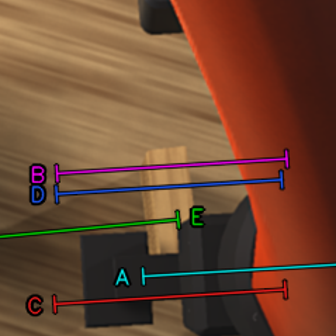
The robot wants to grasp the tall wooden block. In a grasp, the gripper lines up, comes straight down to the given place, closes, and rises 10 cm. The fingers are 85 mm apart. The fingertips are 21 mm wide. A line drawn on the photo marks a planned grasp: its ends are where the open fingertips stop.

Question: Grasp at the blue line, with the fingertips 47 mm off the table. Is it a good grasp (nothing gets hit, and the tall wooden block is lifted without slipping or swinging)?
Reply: Yes
